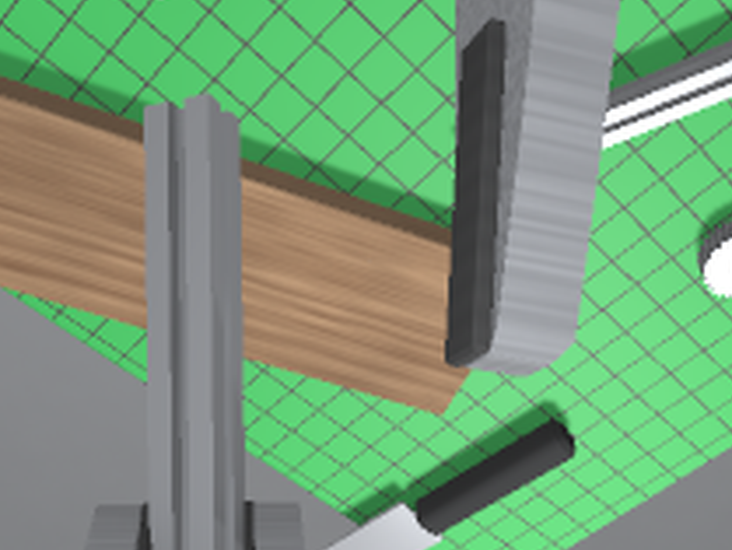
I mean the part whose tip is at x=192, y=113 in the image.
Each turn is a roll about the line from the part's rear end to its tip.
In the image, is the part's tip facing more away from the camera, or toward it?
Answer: Away
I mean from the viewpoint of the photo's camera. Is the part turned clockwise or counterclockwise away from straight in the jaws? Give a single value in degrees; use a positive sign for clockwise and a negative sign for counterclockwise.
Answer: -25
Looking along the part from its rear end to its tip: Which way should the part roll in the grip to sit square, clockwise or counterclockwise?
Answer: Clockwise
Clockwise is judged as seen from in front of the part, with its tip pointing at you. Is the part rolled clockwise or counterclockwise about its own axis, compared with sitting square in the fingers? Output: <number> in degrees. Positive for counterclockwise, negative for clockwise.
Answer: -25
